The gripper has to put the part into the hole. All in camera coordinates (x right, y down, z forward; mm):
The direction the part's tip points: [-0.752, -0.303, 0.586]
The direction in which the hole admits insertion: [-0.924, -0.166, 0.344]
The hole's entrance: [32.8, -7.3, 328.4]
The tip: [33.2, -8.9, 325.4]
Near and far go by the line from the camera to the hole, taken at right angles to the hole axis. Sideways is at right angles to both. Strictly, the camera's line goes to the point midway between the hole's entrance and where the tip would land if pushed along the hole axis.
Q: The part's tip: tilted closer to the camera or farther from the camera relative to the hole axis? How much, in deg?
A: 17 deg farther
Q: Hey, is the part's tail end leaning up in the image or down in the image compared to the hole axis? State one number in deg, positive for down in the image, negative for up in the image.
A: 9
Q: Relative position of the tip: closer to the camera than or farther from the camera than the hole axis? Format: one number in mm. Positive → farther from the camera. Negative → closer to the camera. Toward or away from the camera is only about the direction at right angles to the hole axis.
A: -2.7
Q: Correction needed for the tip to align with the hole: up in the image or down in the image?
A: Down
